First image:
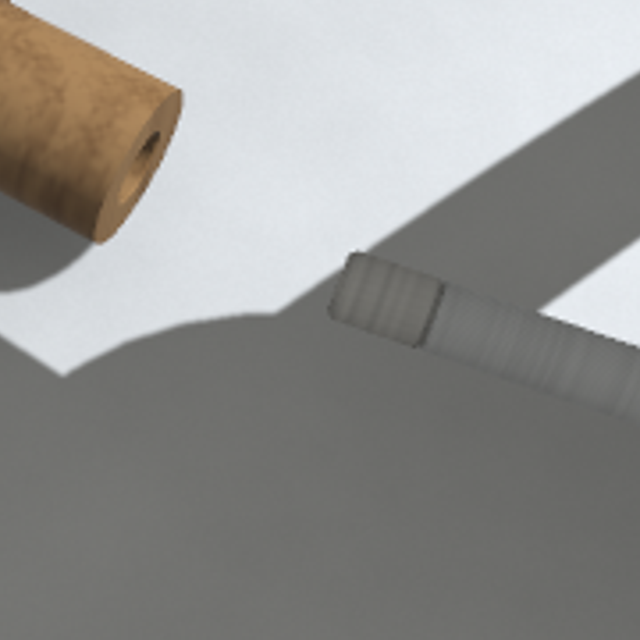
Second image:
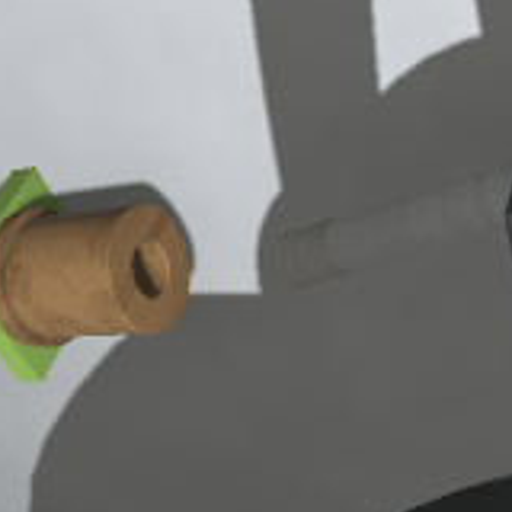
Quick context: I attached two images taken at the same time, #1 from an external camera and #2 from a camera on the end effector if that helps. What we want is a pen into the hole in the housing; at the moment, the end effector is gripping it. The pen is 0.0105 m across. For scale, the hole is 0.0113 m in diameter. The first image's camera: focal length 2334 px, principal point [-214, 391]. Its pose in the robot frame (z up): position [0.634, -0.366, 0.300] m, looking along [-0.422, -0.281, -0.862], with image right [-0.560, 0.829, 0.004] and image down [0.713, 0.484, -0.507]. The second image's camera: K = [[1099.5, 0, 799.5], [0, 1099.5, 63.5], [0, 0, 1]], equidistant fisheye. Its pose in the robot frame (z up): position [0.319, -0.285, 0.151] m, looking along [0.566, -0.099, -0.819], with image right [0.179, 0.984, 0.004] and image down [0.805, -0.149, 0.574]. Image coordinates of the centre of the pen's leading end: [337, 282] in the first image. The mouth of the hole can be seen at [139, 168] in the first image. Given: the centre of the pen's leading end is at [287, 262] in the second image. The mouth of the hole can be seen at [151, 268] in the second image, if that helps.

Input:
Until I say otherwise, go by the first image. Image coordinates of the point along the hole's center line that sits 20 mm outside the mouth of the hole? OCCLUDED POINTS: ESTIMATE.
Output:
[258, 230]
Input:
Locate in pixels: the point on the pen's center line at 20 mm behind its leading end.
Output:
[473, 329]
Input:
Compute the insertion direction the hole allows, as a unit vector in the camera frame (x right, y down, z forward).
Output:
[-0.83, -0.48, 0.28]
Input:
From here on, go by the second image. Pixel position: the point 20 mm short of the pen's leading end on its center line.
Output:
[368, 238]
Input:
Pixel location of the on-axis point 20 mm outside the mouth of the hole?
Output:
[227, 262]
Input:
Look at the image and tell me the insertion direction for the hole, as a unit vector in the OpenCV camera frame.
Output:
[-0.98, 0.15, 0.10]
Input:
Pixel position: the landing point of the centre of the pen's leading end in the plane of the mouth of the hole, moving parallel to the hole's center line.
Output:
[155, 274]
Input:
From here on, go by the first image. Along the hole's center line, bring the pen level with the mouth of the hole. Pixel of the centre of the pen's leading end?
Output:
[134, 175]
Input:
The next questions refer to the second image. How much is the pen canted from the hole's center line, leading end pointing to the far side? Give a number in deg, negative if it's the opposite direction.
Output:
+7
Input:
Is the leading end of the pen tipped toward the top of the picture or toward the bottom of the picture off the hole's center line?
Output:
Down
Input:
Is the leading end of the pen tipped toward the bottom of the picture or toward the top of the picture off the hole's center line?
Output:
Down
